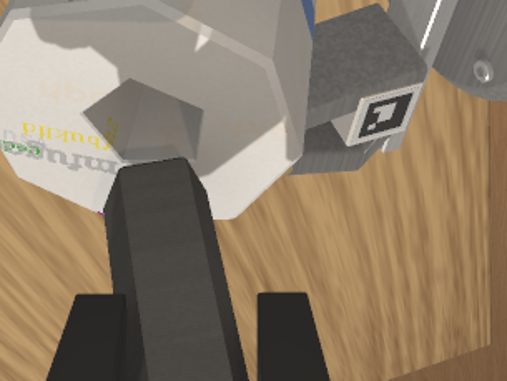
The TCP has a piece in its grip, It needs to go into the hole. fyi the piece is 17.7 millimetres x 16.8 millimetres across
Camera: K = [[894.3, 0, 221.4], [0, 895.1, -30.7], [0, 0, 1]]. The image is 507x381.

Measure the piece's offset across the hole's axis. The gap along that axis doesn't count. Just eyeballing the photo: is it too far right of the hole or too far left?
It's too far right.

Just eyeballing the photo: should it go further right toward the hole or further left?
It should go further left.

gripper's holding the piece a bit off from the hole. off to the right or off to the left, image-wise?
to the right

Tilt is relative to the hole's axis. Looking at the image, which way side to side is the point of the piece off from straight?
Left

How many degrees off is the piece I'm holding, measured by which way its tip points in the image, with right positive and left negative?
-20°

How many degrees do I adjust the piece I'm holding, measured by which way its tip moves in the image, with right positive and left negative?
20°

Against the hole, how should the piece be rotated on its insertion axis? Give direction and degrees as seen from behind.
Clockwise 25°

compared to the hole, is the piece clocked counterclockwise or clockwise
counterclockwise

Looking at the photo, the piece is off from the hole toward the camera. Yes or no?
No

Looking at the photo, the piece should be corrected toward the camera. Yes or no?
Yes
